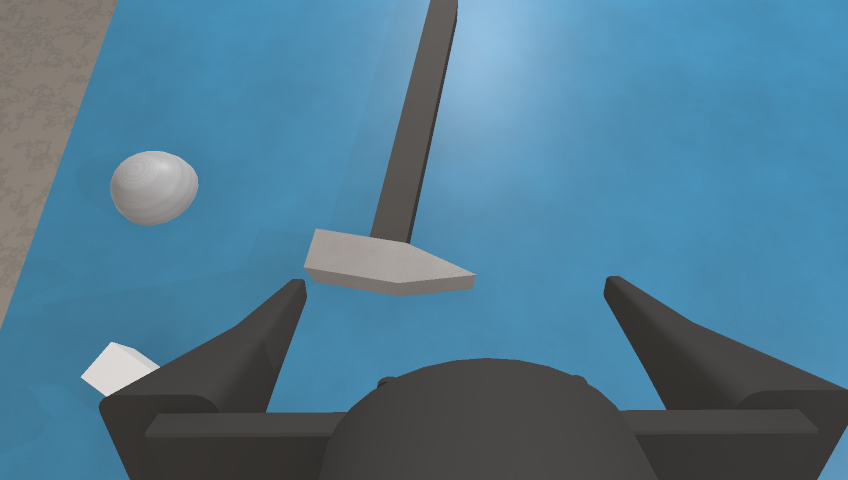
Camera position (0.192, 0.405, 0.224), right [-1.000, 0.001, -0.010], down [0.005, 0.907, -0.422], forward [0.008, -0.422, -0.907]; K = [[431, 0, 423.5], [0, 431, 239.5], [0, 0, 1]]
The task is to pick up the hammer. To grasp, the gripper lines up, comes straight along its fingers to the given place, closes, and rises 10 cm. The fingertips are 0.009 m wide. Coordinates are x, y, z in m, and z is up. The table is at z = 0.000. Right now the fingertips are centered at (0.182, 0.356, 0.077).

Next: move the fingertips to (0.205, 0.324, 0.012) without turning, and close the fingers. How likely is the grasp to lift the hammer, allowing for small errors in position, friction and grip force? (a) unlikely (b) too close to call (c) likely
c
